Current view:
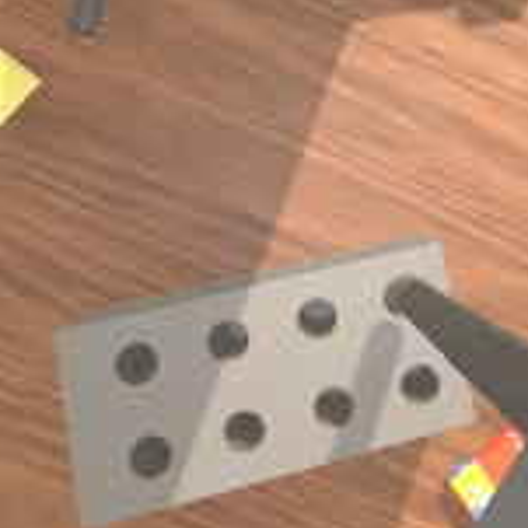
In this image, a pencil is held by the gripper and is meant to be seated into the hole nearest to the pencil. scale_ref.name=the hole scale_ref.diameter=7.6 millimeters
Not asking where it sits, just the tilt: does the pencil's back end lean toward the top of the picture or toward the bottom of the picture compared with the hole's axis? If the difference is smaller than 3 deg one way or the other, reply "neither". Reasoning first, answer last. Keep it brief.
Leading end at x=407, y=292
50 mm back along its center line: x=447, y=323
If it were straight, that would be at x=431, y=325
The difference has a component of 1.4 px toward the top of the picture
At about 7.28 px/mm, that's 1.4 / 7.28 = 0.2 mm
Its back end leans asin(0.2 / 50) = 0° that way
Answer: neither
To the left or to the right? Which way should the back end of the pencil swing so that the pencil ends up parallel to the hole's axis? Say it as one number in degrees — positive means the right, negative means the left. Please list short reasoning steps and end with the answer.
Leading end at x=407, y=292
50 mm back along its center line: x=447, y=323
If it were straight, that would be at x=431, y=325
The difference has a component of 16.1 px to the right
At about 6.96 px/mm, that's 16.1 / 6.96 = 2.3 mm
Its back end leans asin(2.3 / 50) = 3° that way, so its leading end points to the left
Answer: -3
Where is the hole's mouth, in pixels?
x=402, y=297
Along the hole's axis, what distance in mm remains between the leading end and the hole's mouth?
Hard to tell from nearly end-on: roughly 0 to 20 mm. A look from the side would help.
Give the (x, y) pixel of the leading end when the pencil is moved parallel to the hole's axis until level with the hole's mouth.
x=404, y=288
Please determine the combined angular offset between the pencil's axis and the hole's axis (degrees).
3
